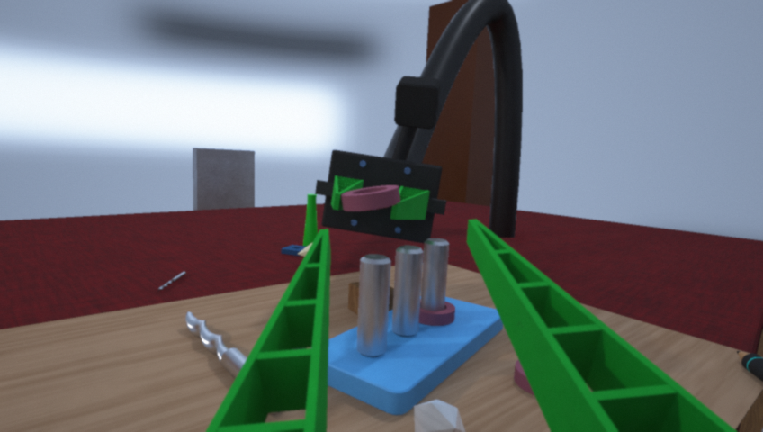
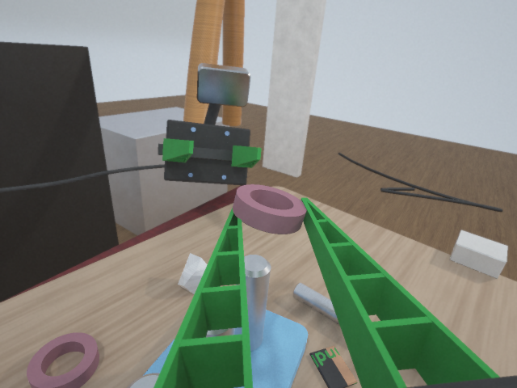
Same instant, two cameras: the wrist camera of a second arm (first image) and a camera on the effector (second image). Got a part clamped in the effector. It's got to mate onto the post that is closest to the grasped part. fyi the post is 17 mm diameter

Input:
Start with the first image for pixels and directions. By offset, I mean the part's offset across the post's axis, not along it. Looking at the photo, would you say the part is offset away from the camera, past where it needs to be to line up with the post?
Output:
Yes
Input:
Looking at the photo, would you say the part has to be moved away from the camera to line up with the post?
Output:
No
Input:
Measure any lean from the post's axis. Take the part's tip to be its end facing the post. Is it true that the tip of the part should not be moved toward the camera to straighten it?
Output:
No
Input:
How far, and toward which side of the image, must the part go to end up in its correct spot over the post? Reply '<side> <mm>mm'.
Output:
right 3mm
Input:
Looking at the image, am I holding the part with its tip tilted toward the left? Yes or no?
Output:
No
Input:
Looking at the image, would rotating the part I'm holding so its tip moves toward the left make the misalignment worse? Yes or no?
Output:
No
